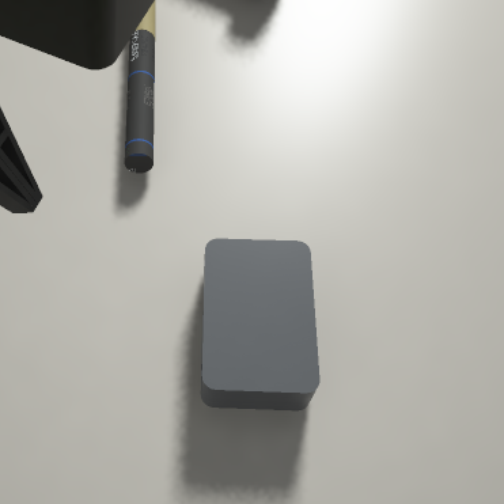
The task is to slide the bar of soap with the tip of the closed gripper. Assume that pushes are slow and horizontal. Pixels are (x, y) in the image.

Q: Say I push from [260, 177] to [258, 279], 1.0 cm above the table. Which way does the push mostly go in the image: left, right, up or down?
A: down

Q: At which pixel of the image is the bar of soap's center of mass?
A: [256, 322]

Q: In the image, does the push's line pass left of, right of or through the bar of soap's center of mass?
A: Through it

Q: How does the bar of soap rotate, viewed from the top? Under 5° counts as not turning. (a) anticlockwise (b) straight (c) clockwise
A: b
